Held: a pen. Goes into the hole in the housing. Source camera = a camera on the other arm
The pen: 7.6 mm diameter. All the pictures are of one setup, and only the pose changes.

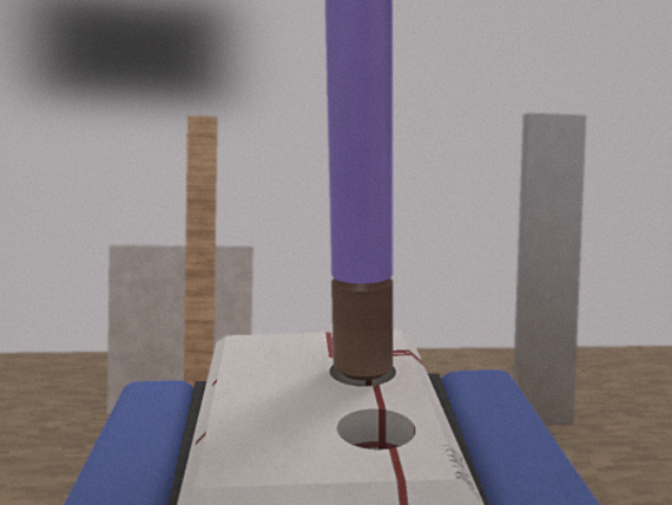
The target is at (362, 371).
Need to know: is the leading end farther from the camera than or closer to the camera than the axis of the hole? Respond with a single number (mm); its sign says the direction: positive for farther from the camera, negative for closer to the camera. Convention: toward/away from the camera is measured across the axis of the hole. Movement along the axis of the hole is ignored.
-0.2
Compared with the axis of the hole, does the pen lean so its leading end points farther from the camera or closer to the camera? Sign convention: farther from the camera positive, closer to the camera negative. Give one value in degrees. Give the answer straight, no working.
0
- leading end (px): (363, 370)
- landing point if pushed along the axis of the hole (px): (363, 371)
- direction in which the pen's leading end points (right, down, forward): [0.03, 0.97, 0.23]

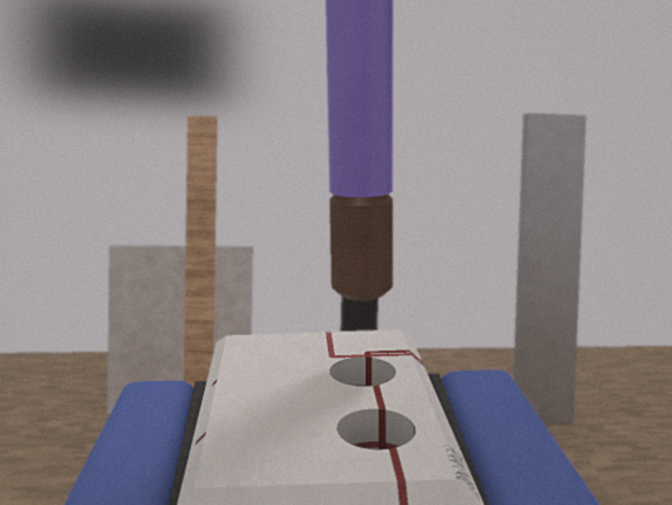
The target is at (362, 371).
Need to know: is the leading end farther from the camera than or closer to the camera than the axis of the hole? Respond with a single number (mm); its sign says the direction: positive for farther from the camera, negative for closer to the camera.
0.0
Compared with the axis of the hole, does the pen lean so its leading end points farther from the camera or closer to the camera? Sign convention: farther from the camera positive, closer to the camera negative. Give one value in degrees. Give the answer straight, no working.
0
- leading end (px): (361, 292)
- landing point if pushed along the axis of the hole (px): (362, 371)
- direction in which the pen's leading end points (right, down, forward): [0.03, 0.97, 0.24]

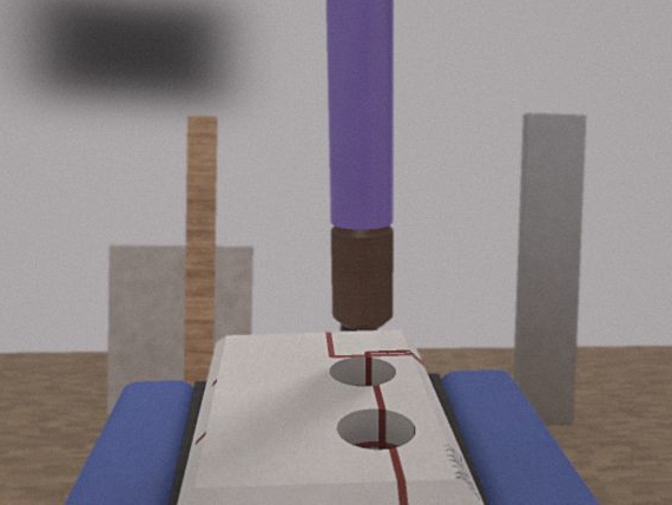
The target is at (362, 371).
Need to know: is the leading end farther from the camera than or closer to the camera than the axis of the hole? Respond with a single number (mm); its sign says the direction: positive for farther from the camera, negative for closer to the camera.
0.1
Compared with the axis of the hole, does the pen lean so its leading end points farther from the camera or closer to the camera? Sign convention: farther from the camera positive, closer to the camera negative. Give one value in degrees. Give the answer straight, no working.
0
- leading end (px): (362, 321)
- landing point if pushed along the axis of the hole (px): (363, 370)
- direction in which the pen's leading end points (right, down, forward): [0.03, 0.97, 0.24]

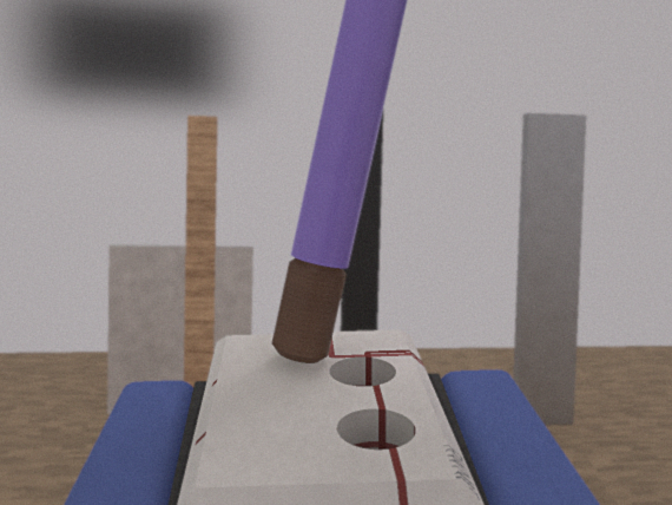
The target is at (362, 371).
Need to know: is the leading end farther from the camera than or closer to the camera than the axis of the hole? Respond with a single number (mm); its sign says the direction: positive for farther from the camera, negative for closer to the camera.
2.7
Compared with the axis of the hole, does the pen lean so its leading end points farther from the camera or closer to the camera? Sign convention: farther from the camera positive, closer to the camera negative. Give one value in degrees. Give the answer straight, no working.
-9
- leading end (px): (298, 355)
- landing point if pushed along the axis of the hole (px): (298, 362)
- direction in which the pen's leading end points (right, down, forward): [-0.21, 0.97, 0.09]

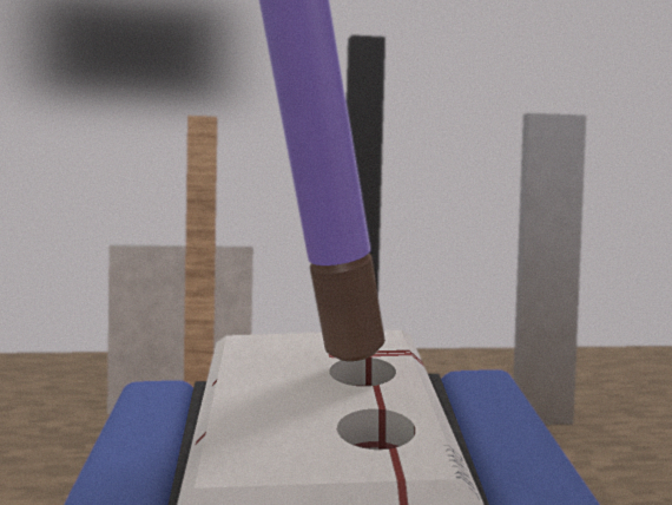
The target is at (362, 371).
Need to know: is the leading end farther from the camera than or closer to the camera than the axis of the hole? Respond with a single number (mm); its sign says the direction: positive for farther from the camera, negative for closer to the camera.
-1.1
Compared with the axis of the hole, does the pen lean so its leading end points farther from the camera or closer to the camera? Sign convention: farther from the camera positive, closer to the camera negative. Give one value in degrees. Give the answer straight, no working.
2
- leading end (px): (356, 350)
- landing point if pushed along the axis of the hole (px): (356, 374)
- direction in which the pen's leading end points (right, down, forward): [0.18, 0.95, 0.26]
